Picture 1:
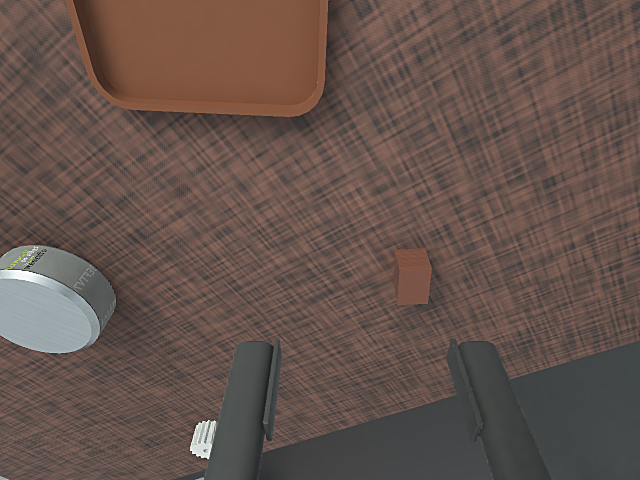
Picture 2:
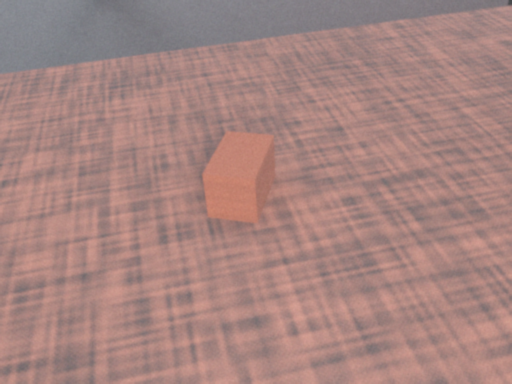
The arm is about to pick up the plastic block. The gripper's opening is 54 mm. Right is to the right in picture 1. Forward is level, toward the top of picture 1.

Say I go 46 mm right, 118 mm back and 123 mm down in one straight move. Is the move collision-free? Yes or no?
Yes
